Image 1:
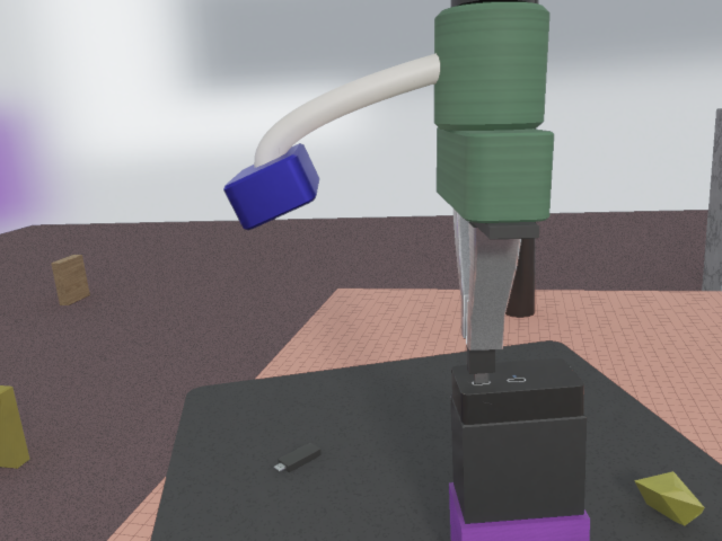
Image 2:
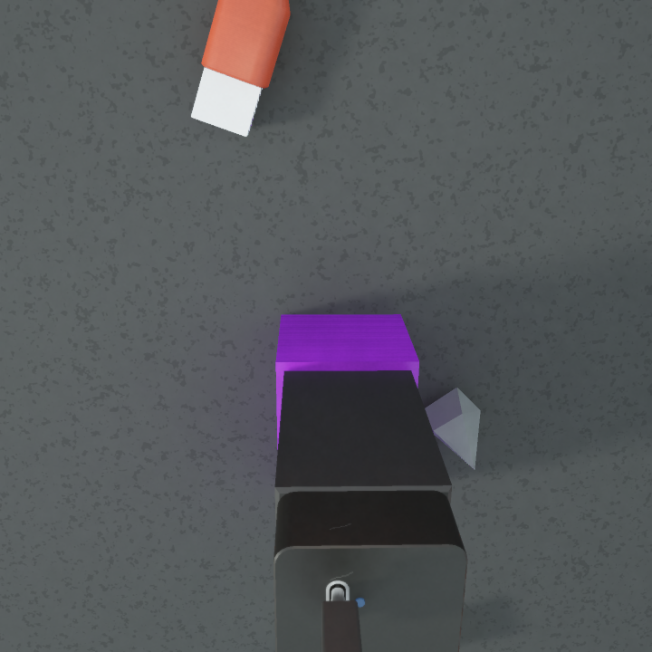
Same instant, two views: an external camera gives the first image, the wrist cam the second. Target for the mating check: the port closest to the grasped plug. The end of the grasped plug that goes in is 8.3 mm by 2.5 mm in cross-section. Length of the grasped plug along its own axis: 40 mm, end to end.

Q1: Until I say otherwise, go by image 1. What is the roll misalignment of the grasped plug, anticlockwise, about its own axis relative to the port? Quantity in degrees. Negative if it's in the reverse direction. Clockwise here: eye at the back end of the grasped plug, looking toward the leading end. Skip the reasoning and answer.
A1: 0

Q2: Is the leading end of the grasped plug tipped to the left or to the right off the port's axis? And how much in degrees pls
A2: 0°

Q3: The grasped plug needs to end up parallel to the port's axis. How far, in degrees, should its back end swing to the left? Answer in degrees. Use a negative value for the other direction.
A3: 0

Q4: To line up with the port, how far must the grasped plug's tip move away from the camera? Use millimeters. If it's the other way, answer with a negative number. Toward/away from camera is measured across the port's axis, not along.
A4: 0

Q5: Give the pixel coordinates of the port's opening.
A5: [481, 382]

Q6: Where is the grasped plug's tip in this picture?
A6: [481, 382]

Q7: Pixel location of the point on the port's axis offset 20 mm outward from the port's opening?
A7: [480, 349]

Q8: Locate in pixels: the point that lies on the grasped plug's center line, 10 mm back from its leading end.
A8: [481, 366]

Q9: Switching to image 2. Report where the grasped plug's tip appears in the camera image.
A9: [337, 603]

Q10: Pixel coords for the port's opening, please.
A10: [337, 601]

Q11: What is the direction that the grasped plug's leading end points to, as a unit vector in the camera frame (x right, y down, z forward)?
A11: [-0.03, -0.35, 0.94]

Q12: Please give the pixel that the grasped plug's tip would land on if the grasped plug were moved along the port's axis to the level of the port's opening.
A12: [337, 602]

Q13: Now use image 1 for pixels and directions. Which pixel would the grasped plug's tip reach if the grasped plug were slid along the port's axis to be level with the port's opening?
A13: [481, 382]
